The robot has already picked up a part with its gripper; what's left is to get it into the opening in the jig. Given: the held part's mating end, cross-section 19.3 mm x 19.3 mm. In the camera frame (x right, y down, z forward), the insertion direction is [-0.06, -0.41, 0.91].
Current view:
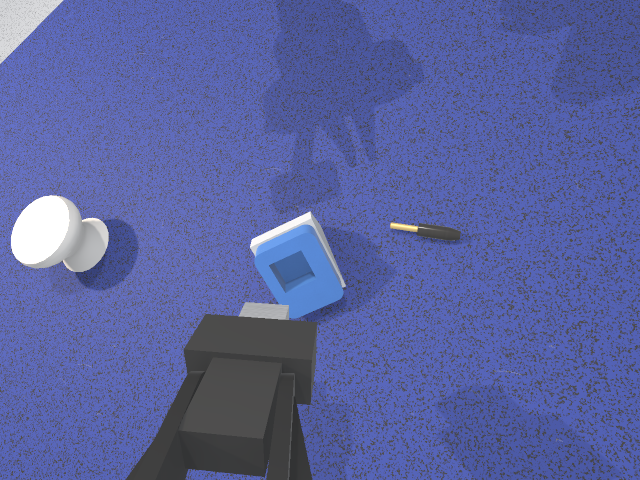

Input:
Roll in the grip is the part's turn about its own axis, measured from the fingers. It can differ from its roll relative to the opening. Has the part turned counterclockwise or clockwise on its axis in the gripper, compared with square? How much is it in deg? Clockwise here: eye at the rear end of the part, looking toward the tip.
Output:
0.0°
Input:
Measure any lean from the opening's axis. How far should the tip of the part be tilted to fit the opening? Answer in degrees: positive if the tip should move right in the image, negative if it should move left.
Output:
-8.6°
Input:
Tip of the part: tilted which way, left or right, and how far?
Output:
8.6° to the right
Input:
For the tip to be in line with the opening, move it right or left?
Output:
Right
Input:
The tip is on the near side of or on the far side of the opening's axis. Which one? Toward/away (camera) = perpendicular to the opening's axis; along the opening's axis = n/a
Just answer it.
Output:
Near side
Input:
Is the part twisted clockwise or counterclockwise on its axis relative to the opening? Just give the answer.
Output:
Clockwise
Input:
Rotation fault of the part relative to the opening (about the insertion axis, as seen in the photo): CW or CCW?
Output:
CW
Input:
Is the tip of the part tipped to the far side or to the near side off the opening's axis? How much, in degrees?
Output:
1.0° to the near side
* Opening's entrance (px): (293, 272)
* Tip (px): (268, 321)
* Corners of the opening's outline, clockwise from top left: (268, 265), (301, 250), (316, 279), (285, 293)
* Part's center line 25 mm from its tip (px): (254, 359)
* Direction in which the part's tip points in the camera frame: [0.09, -0.42, 0.90]
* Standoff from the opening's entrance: 0.059 m
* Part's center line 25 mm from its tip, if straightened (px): (264, 359)
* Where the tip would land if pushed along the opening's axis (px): (273, 262)
